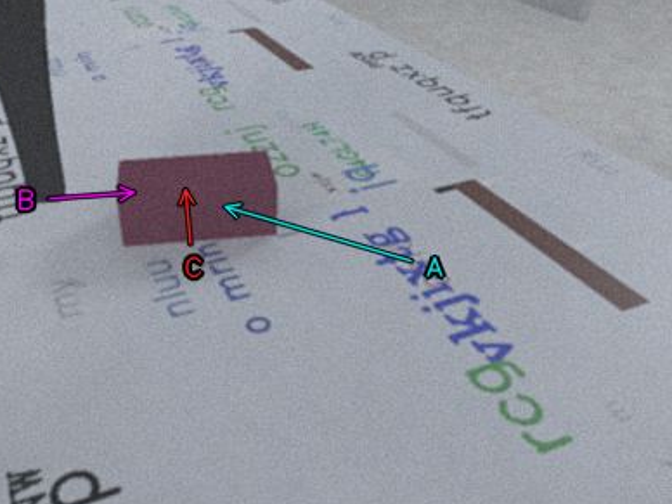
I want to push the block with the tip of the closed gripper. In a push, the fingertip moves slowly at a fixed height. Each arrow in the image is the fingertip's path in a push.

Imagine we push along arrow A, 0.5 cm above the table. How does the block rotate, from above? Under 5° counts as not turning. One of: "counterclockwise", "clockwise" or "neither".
counterclockwise
